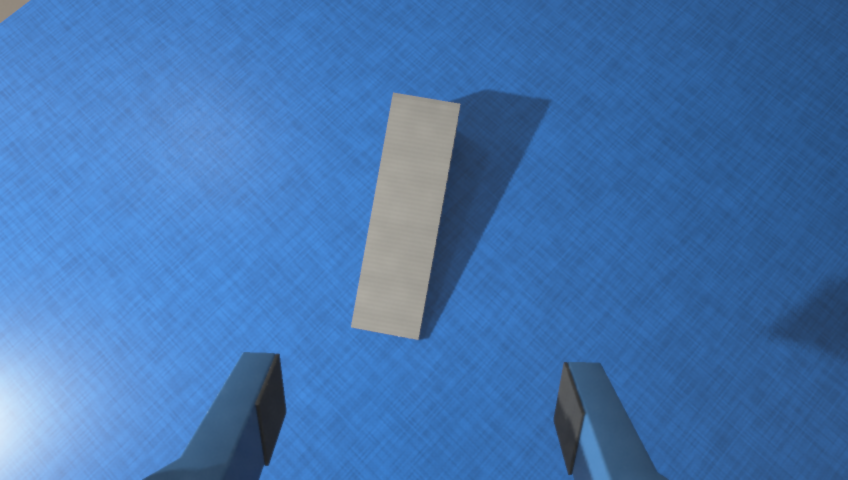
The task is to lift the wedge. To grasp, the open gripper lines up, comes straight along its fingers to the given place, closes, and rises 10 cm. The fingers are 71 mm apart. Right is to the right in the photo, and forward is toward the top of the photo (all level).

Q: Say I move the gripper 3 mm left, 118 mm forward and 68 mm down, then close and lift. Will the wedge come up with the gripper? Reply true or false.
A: false

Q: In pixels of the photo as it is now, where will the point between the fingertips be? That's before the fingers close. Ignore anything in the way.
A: (414, 99)

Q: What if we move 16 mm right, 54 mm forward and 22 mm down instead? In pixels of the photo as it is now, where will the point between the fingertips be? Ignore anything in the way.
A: (470, 212)

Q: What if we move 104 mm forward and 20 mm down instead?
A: (421, 69)

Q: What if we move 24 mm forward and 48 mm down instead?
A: (421, 312)

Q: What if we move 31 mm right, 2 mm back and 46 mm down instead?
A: (510, 387)

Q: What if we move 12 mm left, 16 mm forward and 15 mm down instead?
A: (380, 329)

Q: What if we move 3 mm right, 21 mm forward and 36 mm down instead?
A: (429, 319)
